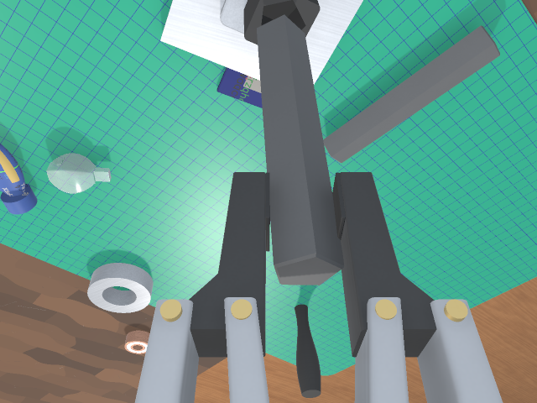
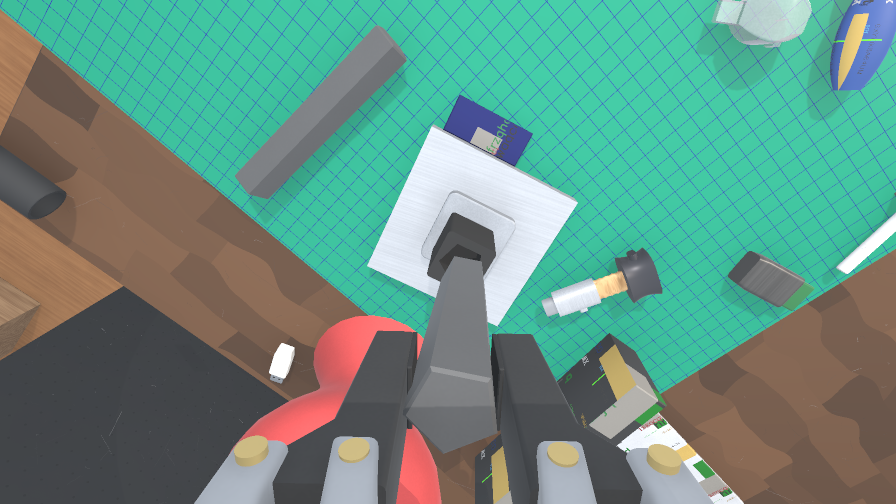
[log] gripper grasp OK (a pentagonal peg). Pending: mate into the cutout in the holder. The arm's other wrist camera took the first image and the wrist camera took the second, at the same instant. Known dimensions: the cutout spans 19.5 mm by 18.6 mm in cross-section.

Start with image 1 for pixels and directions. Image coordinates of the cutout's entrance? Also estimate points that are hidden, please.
(281, 23)
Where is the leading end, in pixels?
(279, 36)
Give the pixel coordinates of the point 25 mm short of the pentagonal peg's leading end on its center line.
(284, 78)
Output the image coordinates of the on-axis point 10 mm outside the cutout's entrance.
(283, 33)
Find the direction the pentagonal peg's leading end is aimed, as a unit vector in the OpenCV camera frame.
[-0.06, -0.82, 0.57]
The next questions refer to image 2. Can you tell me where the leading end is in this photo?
(464, 276)
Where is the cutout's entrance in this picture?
(461, 264)
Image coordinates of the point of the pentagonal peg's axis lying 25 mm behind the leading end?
(462, 293)
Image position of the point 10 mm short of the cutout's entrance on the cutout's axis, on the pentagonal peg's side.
(460, 273)
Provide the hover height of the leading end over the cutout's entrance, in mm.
12.7
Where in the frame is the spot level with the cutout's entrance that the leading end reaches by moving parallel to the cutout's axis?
(464, 264)
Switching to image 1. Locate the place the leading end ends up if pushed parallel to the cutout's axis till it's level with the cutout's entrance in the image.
(277, 23)
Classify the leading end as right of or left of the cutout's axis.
Left
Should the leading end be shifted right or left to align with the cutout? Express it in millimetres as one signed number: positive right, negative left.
1.8
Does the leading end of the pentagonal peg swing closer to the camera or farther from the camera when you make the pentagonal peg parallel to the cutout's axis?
Farther
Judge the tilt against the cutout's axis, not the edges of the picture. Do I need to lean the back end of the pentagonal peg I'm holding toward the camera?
Yes.
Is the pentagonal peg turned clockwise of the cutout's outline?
No.
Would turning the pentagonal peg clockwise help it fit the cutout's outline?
Yes.
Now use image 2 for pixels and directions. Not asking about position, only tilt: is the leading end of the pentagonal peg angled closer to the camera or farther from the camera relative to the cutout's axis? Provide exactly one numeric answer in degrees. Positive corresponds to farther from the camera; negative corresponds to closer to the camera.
11
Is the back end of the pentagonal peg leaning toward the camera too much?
Yes
